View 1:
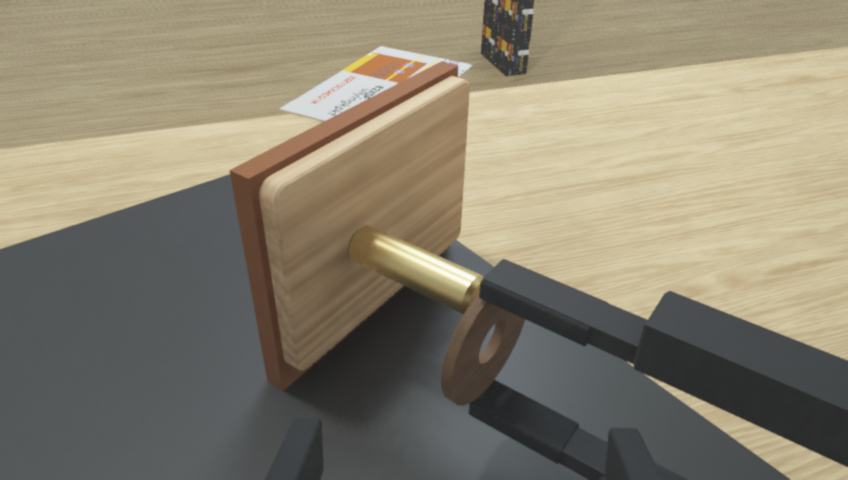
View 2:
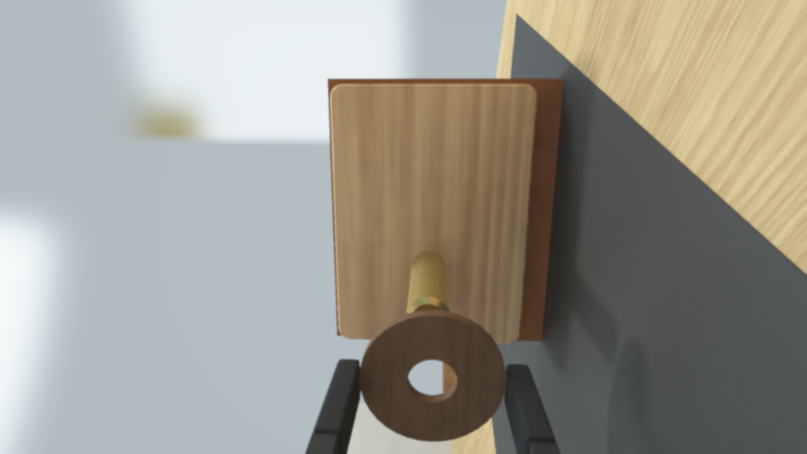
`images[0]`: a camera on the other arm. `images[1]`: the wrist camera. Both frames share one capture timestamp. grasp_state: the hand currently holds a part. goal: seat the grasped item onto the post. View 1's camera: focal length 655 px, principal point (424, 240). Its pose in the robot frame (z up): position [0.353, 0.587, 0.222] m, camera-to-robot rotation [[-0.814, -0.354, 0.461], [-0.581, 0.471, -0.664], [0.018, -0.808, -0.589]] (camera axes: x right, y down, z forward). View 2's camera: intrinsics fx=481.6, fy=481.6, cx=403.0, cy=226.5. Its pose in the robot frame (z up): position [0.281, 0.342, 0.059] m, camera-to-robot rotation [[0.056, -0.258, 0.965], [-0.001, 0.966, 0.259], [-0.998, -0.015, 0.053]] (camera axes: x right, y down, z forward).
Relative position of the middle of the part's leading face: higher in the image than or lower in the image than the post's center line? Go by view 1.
Lower
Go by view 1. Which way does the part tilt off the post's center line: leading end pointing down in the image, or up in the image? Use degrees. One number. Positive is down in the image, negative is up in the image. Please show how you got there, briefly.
Leading end at (482, 336)
10 mm back along its center line: (506, 349)
If it were straight, that would be at (507, 348)
The difference has a component of 1.1 px down in the image
At about 2.87 px/mm, that's 1.1 / 2.87 = 0.4 mm
Its rear end leans asin(0.4 / 10) = 2° that way, so its leading end points up in the image
Answer: -2
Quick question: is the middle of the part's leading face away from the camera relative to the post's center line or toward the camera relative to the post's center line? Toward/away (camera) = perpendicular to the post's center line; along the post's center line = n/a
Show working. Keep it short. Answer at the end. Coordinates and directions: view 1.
View 1: leading end at (482, 336), post at (477, 297)
View 2: leading end at (432, 374), post at (428, 319)
Let g be the gap along the axis, d the offset away from view 1's camera, and s the offset downward in view 1
s ≈ 12.2 mm
In view 1 it looks 7.4 mm out along the axis: 0.93 g + 0.36 d - 0.01 s = 7.4
In view 2 it looks 18.8 mm out along the axis: 0.44 g - 0.62 d + 0.65 s = 18.8
Solving: g = 11.7 mm, d = -9.3 mm
Answer: Toward
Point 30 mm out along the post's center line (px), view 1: (549, 330)
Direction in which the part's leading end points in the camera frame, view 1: [-0.79, -0.38, 0.48]
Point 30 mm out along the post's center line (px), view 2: (427, 362)
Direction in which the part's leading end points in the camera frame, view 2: [0.04, -0.30, 0.95]
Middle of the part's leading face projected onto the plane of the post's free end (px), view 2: (432, 357)
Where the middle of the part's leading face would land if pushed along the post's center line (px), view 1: (455, 322)
